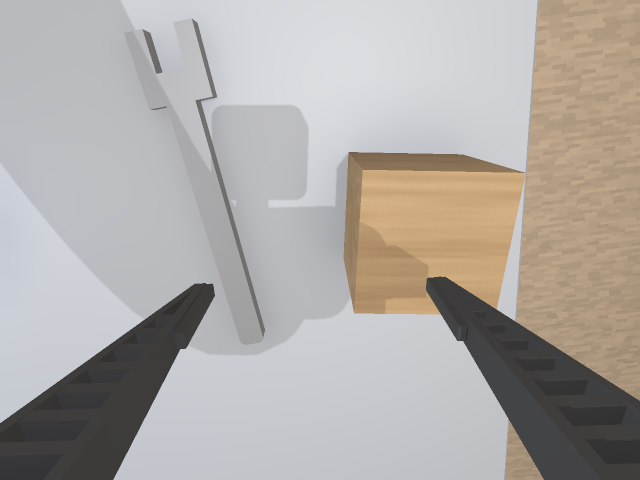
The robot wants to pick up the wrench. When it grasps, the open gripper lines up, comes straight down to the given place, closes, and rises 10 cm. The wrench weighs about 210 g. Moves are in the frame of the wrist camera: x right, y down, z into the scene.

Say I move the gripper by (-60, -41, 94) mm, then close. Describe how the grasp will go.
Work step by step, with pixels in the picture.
Open fingertips: (156, 190) and (265, 187)
Their height above the table: 4 mm
Way in: clear.
The fingers overlap it by 4 mm from their tips.
Width at the pads: 14 mm
Once gripped, the pads press on it about 10° from head-on.
Weight: about 210 g
Center of mass: (210, 192), 2 mm horizontally from the middle of where it's gripped
The pads can hold that.
Answer: It's held firmly, and lifts cleanly.

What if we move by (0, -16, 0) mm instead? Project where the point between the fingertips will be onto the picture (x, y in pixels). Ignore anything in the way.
(320, 231)

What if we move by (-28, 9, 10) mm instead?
(231, 310)

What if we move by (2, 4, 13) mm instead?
(325, 292)

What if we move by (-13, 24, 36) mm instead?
(286, 336)

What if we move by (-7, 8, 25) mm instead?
(299, 299)

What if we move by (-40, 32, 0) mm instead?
(181, 398)

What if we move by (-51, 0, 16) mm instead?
(163, 281)
